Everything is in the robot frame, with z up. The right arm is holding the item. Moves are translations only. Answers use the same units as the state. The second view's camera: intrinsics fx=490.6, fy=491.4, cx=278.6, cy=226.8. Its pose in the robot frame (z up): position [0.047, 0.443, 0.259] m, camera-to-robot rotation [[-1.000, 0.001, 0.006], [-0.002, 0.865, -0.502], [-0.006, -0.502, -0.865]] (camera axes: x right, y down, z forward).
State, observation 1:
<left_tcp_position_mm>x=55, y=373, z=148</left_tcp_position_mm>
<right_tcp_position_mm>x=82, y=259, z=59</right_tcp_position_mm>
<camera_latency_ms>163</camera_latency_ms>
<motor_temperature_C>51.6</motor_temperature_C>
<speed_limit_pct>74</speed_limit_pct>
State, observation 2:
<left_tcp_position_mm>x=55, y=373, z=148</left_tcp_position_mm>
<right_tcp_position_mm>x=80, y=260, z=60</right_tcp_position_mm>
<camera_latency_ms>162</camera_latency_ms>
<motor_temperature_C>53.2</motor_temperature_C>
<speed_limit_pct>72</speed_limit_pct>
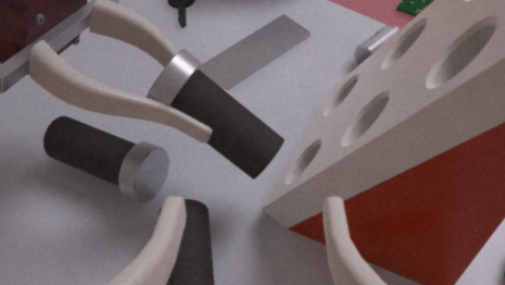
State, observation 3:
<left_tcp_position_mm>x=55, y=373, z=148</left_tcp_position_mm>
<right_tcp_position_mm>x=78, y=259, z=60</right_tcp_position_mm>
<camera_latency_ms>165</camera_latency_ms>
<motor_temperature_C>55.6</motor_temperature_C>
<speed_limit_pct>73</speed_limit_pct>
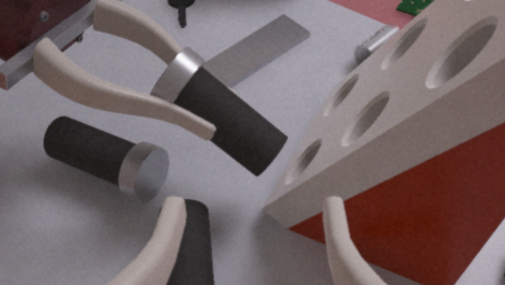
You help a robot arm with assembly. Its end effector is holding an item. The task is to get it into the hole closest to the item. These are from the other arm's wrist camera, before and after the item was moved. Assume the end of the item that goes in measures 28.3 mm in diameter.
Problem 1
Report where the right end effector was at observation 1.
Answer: x=82, y=259, z=59
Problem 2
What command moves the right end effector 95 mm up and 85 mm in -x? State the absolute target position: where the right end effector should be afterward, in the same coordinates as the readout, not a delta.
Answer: x=-7, y=259, z=155
